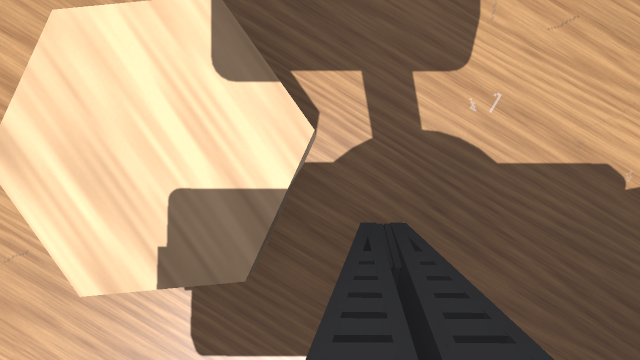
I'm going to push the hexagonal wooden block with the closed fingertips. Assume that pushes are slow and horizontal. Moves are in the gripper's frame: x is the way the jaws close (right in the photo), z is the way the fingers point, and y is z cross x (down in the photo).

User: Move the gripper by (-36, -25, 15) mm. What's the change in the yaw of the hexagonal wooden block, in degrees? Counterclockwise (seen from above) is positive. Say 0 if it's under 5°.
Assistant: 15

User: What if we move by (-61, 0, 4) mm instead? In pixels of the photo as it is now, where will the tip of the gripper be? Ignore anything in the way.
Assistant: (178, 230)

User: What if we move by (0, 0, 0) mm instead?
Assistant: (379, 240)
